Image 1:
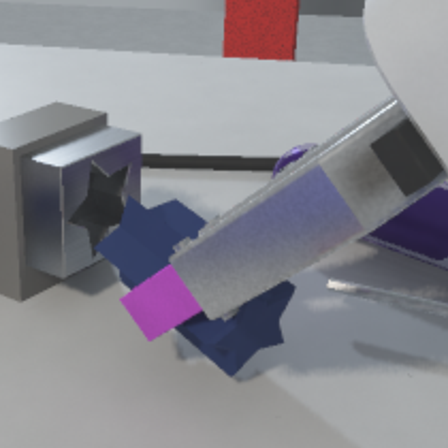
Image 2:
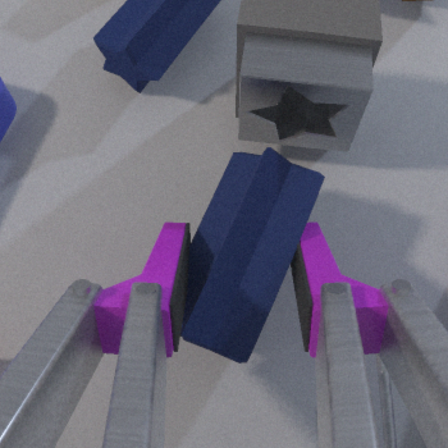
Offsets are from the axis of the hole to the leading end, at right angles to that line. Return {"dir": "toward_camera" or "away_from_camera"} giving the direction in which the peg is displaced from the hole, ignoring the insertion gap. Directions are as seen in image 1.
{"dir": "toward_camera"}

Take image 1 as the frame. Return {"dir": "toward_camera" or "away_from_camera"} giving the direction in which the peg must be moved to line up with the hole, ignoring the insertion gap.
{"dir": "away_from_camera"}

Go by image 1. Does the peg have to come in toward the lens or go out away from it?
out

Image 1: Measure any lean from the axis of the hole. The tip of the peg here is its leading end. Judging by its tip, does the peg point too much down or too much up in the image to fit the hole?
up

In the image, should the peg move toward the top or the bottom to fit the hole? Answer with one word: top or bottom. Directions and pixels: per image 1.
top

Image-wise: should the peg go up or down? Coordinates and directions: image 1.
Up

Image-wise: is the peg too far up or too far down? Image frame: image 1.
Too far down

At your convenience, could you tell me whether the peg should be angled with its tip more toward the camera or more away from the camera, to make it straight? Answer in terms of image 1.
Toward

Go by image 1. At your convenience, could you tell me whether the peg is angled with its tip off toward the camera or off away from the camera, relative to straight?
Away
